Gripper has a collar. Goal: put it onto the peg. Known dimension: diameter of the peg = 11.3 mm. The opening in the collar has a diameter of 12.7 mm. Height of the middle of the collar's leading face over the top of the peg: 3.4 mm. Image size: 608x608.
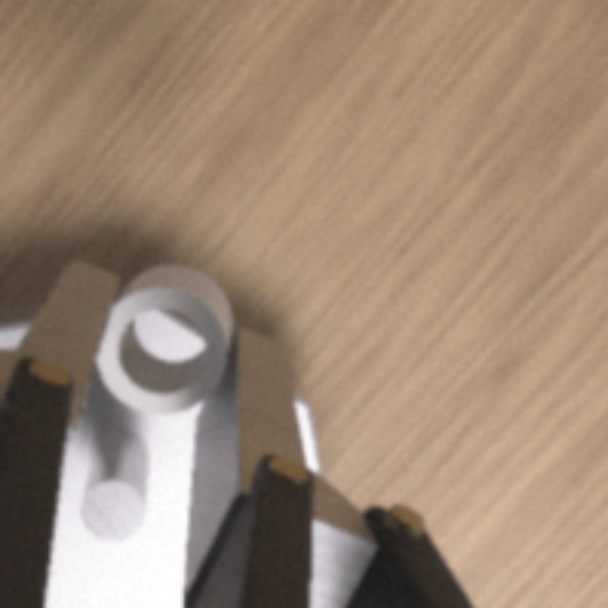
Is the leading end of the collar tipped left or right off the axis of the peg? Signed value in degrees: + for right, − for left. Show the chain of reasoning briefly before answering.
Leading end at (173, 322)
20 mm back along its center line: (162, 350)
If it were straight, that would be at (172, 357)
The difference has a component of 10.4 px left
At about 6.88 px/mm, that's 10.4 / 6.88 = 1.5 mm
Its tail end leans asin(1.5 / 20) = 4° that way, so its leading end points right
=> 4

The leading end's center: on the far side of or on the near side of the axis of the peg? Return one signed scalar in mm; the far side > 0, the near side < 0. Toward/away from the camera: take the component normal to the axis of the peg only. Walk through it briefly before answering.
Leading end at (173, 322), peg at (113, 511)
Gap along the axis ≈ 3.4 mm
Pushed straight on, it lands at (173, 317)
Its miss has a component of 199.3 px to the near side
Scale that way ≈ 5.7 px/mm
Offset = 199.3 / 5.7 = 35.0 mm
=> -35.0

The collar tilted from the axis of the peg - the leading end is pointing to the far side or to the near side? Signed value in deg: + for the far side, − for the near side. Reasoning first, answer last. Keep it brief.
If it were straight, the collar would be seen about 15° from end-on
It's seen about 12° from end-on
Its tail end leans 15 - 12 = 3° to the near side, so its leading end points to the far side
=> 3

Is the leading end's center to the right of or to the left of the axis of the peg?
Right
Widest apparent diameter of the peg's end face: 66 px
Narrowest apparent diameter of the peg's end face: 61 px
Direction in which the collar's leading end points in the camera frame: [0.01, -0.18, 0.98]
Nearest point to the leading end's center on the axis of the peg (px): (112, 519)
